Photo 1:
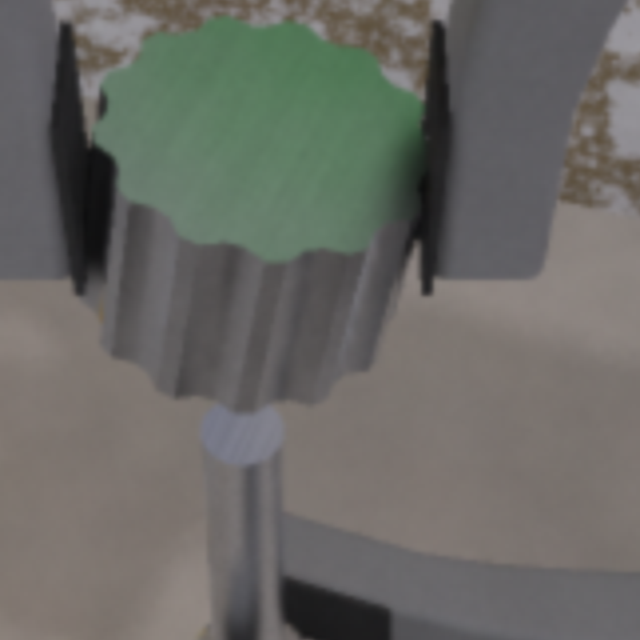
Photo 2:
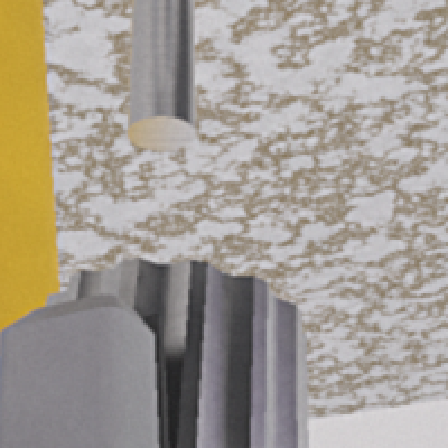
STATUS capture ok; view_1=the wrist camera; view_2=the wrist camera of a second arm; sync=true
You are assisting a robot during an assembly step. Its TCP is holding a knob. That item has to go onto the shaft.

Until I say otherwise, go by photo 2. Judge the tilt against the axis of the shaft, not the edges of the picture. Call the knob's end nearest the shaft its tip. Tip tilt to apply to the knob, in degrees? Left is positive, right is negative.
+4°
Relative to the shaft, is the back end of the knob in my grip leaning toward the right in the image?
No
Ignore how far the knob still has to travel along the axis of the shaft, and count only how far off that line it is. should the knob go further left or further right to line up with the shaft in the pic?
further left
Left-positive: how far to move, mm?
1.4 mm
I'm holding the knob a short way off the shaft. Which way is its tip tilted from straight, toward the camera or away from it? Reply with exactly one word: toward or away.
away
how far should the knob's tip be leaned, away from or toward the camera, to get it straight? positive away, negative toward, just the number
-7°
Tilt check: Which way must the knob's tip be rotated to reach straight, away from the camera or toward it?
The tip must be rotated 7° toward the camera.
